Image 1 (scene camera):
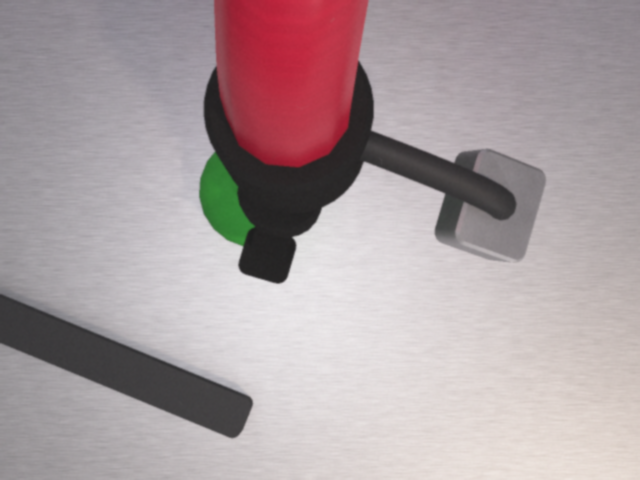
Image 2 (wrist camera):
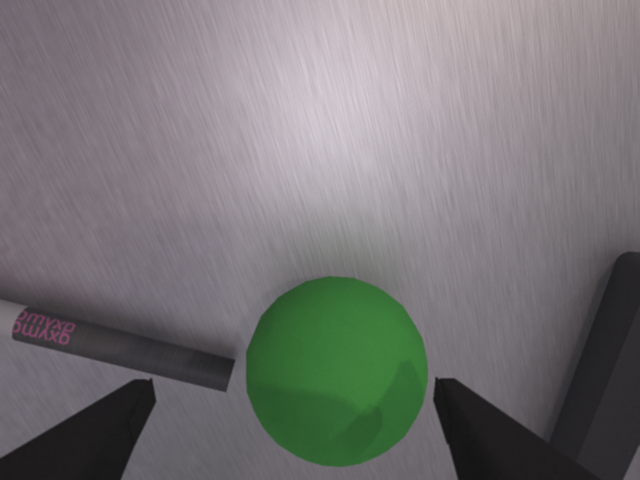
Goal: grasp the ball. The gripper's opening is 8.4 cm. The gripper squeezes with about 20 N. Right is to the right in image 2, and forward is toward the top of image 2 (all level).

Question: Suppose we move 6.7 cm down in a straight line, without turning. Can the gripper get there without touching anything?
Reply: No
